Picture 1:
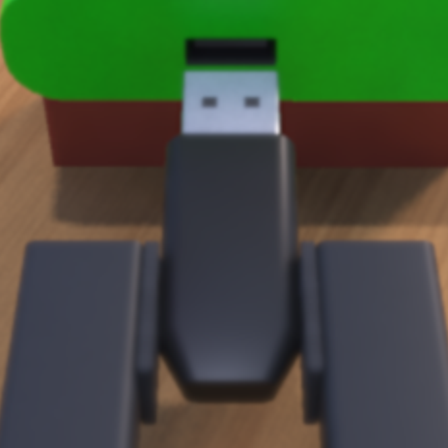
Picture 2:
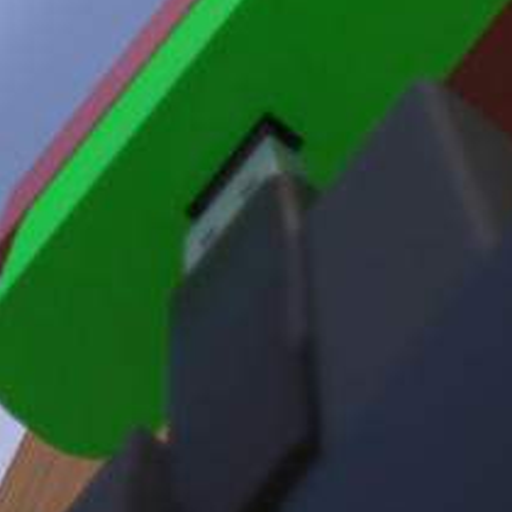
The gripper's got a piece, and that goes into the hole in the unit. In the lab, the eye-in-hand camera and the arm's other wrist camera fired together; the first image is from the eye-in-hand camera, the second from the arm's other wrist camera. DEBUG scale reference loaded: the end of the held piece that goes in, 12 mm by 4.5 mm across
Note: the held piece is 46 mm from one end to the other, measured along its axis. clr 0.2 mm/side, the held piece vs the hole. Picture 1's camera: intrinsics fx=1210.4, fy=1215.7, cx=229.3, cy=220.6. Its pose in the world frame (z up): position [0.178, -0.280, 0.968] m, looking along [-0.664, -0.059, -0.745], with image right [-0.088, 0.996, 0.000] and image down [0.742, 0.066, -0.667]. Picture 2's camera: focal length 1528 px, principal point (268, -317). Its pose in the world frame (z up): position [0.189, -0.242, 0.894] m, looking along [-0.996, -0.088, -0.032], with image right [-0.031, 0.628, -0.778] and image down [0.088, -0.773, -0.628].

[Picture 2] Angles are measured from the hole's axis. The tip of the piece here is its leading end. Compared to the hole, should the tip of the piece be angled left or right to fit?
Right.
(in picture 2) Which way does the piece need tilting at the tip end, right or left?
Right
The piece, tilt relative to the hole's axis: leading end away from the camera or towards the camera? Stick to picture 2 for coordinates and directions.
towards
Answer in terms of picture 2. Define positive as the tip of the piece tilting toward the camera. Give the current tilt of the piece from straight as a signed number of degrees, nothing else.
2
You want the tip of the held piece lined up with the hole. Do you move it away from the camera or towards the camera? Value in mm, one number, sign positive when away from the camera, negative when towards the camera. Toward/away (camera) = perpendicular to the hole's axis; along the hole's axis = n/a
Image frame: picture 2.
0
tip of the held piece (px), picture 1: (230, 83)
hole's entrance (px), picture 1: (230, 52)
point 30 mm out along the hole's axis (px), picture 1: (230, 219)
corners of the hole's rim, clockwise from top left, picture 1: (184, 37), (277, 37), (276, 66), (185, 65)
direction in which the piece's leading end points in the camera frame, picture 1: [0.00, -0.78, 0.63]
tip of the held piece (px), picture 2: (246, 201)
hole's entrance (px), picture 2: (244, 177)
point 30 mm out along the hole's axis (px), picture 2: (248, 320)
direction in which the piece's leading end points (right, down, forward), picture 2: [-0.06, -0.06, 1.00]
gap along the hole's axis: 6 mm
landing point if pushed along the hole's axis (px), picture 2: (245, 177)
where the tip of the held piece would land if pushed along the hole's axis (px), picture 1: (230, 52)
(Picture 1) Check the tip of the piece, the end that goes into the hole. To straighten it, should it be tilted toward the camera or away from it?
Away from it
